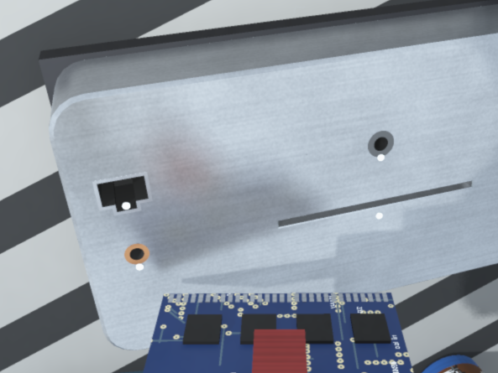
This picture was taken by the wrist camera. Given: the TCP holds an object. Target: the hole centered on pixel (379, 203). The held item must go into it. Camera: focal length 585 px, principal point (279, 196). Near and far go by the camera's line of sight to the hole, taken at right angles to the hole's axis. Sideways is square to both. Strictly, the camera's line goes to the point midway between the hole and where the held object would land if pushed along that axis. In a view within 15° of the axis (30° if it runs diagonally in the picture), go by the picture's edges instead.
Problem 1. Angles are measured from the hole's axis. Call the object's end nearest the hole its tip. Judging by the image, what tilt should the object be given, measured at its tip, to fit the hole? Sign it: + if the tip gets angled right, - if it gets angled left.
-14°

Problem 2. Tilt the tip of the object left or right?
Left

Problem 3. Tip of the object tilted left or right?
Right

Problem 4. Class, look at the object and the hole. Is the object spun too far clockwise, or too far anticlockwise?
clockwise

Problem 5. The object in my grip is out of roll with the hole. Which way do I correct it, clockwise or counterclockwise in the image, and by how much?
Counterclockwise, by 4°.

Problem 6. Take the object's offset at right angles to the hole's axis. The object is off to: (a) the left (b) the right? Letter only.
a

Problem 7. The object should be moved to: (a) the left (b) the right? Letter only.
b
